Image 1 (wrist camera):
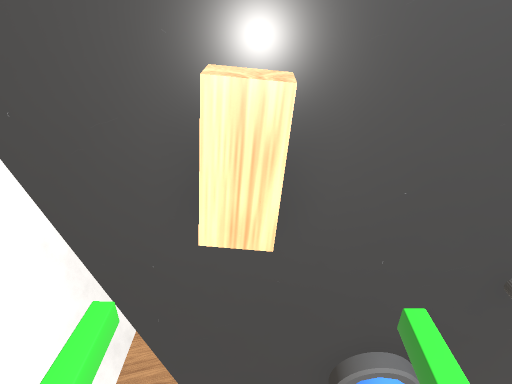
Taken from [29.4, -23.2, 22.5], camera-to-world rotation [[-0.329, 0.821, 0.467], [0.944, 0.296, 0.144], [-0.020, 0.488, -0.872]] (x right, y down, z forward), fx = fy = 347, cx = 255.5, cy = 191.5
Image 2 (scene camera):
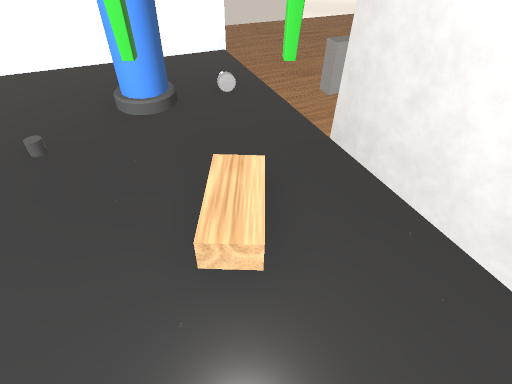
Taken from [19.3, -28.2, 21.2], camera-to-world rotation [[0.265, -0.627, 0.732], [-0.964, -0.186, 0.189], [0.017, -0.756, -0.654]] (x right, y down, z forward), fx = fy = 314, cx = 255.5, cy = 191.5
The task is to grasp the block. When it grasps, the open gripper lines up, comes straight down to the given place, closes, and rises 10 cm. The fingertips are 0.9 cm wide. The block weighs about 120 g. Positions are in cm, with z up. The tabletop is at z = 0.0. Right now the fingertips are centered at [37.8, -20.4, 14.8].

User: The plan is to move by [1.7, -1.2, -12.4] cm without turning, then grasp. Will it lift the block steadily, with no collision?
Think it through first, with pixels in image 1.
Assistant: Open fingertips: [166, 174] and [305, 176]
Their height above the table: 2.4 cm
Way in: clear.
The fingers overlap it by 0.7 cm from their tips.
Width at the pads: 5.3 cm
Once gripped, the pads press on it about 5° from head-on.
Weight: about 120 g
Center of mass: [242, 164], 0.4 cm horizontally from the middle of where it's gripped
The pads can hold that.
Answer: Yes

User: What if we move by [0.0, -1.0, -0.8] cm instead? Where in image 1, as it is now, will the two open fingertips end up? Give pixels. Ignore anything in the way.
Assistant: [96, 286] and [365, 293]

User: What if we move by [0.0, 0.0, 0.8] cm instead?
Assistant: [107, 333] and [408, 340]
